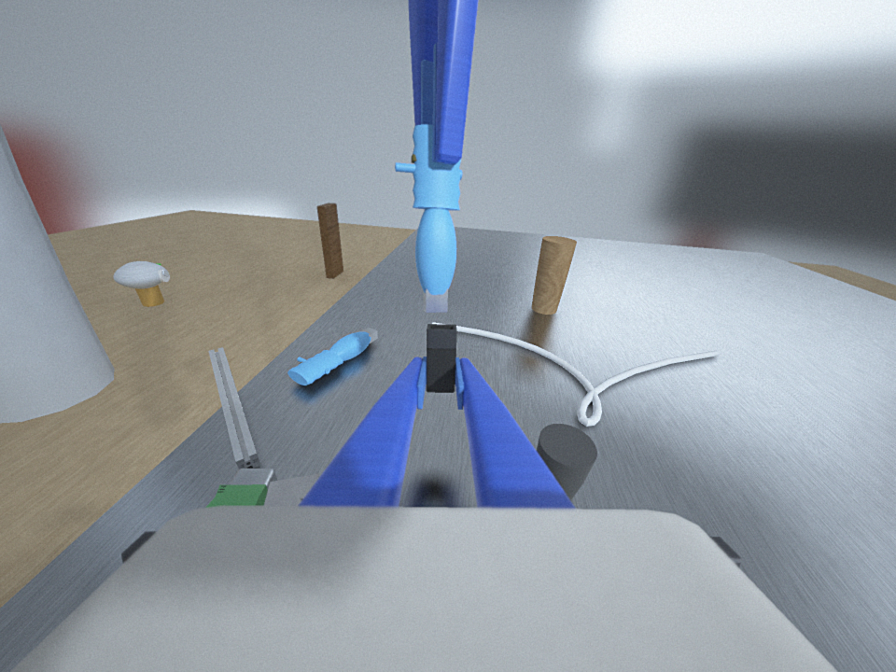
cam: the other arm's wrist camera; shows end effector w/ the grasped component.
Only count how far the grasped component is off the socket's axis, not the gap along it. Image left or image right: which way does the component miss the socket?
Image left
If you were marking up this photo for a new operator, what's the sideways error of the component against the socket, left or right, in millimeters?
Left, 3.8 mm
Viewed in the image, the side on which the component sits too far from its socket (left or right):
Left
